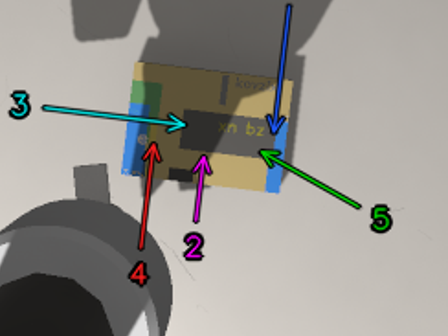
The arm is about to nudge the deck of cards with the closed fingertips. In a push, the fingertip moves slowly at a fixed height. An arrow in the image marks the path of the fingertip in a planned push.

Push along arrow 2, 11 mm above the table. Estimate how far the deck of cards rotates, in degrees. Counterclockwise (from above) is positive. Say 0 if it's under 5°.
0
